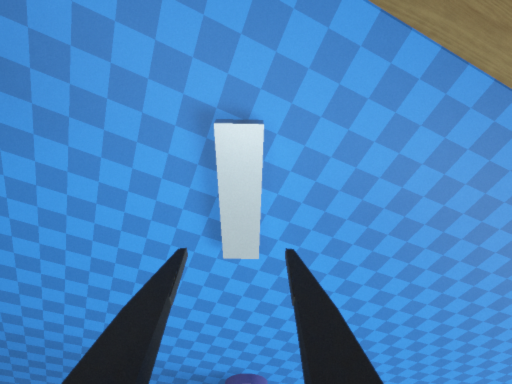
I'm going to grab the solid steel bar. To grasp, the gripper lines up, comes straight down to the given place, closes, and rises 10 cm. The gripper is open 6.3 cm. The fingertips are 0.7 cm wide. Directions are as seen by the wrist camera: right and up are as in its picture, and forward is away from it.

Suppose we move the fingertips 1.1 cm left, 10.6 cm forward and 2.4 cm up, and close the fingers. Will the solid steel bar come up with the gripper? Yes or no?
Yes

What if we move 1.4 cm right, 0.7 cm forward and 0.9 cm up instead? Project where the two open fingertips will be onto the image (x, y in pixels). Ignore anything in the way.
(211, 235) and (304, 236)

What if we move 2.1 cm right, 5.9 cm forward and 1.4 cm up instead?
(229, 219) and (300, 219)

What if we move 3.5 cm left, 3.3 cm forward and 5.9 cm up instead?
(154, 164) and (235, 165)

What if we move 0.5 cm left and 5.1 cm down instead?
(179, 331) and (276, 331)
